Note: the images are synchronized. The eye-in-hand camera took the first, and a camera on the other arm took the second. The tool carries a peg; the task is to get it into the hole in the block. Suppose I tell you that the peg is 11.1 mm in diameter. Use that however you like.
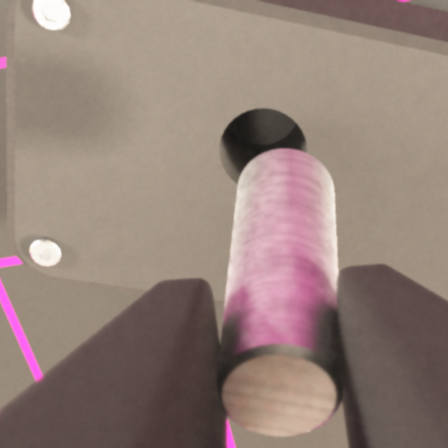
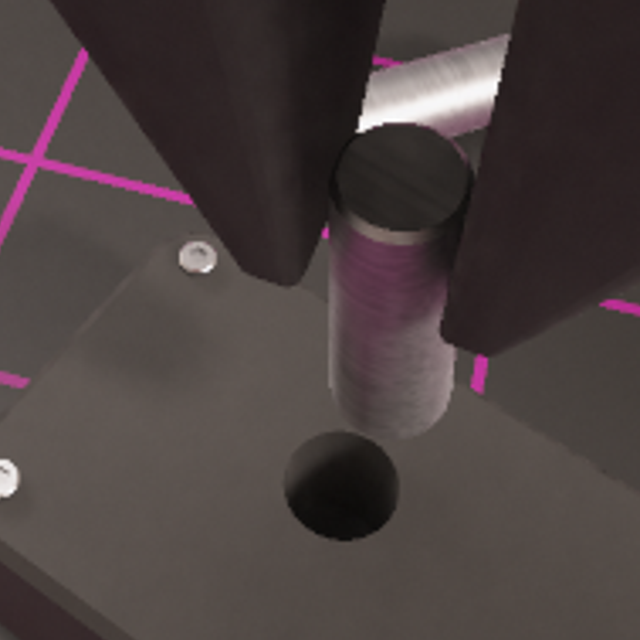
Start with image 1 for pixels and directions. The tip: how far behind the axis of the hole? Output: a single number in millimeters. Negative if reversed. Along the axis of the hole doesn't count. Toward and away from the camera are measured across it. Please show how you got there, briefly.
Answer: Image 1: tip at (286, 189), hole at (263, 151)
Image 2: tip at (390, 386), hole at (341, 484)
Let g be the gap along the axis, d the offset away from image 1's camera, and s the offset to the right in image 1
s ≈ 2.4 mm
In image 1 it looks 4.3 mm out along the axis: 0.38 g + 0.92 d - 0.02 s = 4.3
In image 2 it looks 9.4 mm out along the axis: 0.46 g - 0.88 d - 0.12 s = 9.4
Solving: g = 16.8 mm, d = -2.2 mm
Answer: -2.2

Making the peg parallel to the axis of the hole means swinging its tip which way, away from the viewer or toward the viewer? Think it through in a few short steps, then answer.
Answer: If it were straight, the peg would be seen about 25° from end-on
It's seen about 30° from end-on
Its back end leans 30 - 25 = 5° away from the viewer, so its tip points toward the viewer
Answer: away

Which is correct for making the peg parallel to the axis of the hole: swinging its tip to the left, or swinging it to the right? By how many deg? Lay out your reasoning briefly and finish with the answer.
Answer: Tip at (286, 189)
30 mm back along its center line: (280, 363)
If it were straight, that would be at (301, 339)
The difference has a component of 23.5 px to the left
At about 11.32 px/mm, that's 23.5 / 11.32 = 2.1 mm
Its back end leans asin(2.1 / 30) = 4° that way, so its tip points to the right
Answer: left, 4°
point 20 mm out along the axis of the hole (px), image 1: (268, 221)
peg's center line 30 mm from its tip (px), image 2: (400, 207)
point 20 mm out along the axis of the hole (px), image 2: (362, 380)
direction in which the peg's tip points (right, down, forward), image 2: [0.01, 0.63, 0.78]
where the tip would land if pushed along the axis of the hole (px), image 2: (371, 473)
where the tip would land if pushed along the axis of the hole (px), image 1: (280, 133)
